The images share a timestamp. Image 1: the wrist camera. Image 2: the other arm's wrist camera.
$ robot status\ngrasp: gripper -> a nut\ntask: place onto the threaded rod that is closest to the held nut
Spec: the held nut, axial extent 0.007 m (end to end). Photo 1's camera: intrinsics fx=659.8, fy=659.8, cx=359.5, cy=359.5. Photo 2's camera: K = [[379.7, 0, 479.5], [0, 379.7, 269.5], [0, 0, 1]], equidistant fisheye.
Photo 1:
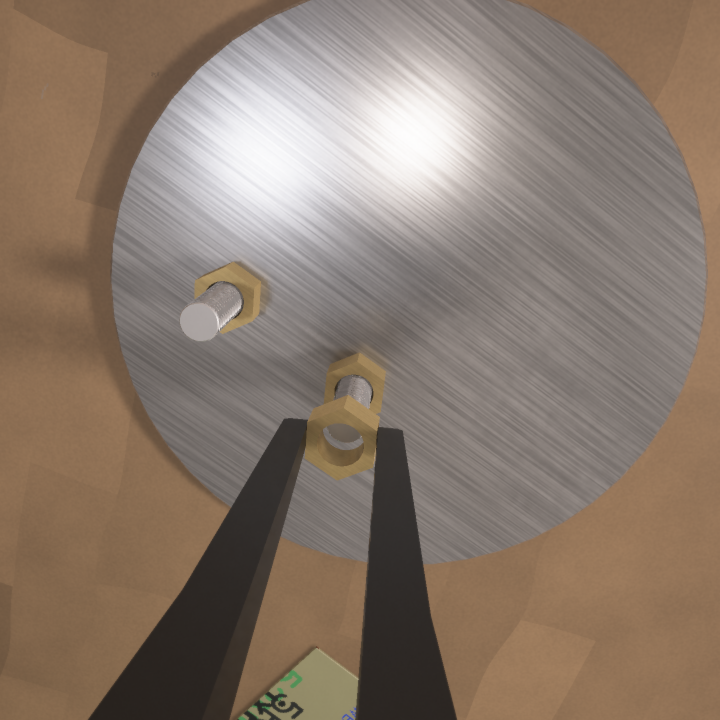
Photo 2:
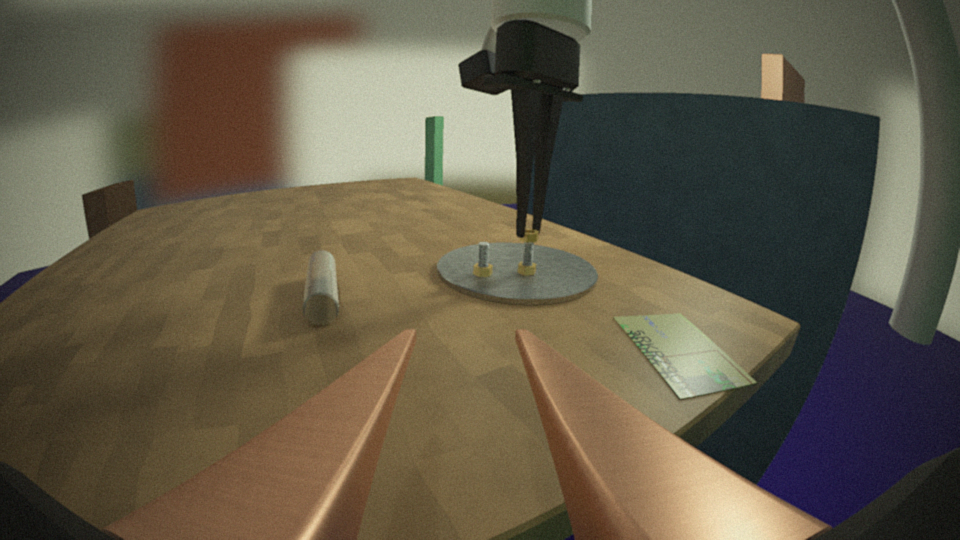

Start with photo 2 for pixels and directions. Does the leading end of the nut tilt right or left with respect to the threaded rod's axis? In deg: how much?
Right, 1°
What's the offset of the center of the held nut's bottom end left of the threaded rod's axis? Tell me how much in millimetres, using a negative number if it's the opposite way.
0
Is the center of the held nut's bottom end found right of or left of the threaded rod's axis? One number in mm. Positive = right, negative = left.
0
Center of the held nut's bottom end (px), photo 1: x=345, y=429
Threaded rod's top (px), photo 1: x=346, y=425
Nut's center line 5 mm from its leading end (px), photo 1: x=341, y=440
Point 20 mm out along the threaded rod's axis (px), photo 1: x=334, y=475
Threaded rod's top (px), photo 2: x=528, y=242
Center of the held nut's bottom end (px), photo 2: x=529, y=240
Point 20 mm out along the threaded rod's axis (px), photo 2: x=530, y=216
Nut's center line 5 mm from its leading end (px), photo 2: x=529, y=233
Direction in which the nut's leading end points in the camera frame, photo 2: [-0.01, 0.93, 0.36]
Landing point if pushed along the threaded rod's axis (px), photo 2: x=528, y=242
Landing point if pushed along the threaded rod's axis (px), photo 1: x=346, y=425
